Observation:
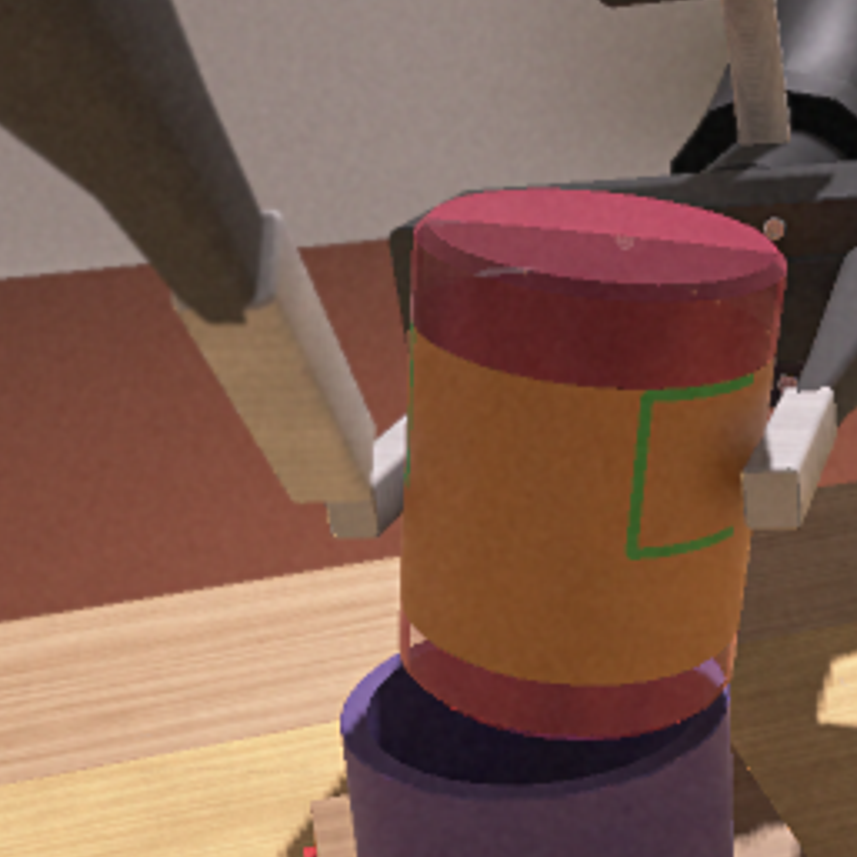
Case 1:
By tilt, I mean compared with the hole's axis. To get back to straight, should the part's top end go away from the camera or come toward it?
Away
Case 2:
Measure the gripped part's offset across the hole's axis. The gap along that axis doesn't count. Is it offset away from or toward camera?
Toward
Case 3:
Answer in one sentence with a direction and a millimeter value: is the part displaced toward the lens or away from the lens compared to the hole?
It is displaced 2.0 mm toward the lens.
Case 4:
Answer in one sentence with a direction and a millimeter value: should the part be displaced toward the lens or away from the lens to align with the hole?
It should be displaced 2.0 mm away from the lens.
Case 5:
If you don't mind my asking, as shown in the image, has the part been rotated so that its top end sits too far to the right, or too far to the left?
Its top end sits 8° too far to the right.
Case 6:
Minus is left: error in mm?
5.9 mm
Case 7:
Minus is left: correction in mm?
-5.9 mm
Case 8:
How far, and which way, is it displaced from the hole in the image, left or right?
5.9 mm right
